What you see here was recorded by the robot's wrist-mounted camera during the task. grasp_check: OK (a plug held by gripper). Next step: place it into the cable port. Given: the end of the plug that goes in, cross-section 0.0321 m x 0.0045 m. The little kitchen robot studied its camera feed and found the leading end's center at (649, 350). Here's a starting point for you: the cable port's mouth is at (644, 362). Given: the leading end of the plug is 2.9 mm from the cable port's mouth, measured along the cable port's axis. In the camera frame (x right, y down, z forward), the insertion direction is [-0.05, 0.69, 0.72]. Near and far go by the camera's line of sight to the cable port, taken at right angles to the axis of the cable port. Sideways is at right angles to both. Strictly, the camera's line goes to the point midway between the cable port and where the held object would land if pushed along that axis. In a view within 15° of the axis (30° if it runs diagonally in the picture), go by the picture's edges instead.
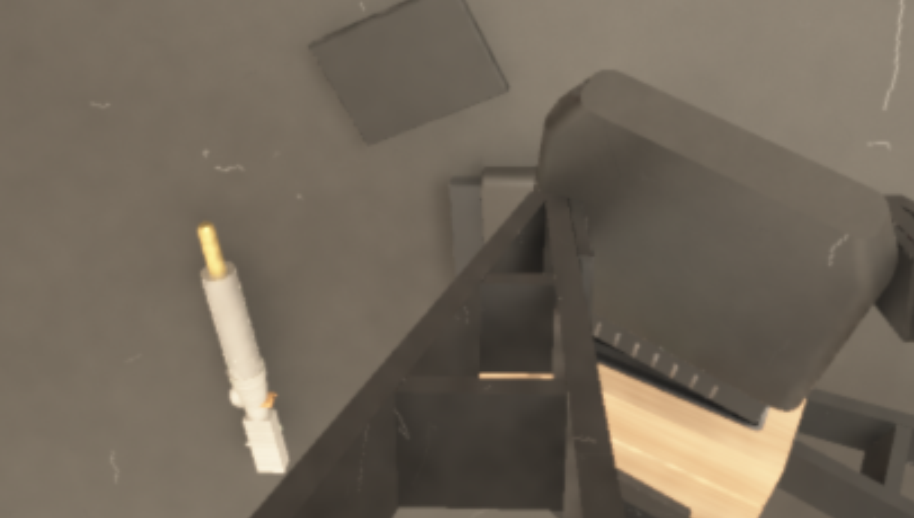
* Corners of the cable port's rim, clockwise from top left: (541, 303), (767, 398), (757, 427), (527, 328)
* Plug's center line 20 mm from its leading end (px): (681, 270)
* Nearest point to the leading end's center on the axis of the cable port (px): (648, 350)
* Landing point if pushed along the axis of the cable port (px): (645, 362)

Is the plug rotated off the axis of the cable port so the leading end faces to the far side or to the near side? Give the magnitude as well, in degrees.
7.7° to the far side

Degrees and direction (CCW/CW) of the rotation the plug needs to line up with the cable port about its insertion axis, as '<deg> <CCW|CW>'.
4.5 CCW

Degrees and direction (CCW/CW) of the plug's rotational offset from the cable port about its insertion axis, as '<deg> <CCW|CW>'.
4.5 CW
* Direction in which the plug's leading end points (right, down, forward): [-0.04, 0.58, 0.81]
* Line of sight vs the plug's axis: 29.9°

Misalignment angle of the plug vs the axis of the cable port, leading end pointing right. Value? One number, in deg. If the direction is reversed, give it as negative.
-2.4

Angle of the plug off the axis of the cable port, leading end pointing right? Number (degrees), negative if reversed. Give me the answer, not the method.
-2.4

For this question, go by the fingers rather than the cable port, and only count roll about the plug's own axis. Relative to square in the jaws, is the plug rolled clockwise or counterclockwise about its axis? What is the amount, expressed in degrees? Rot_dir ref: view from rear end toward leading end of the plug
29.9° clockwise
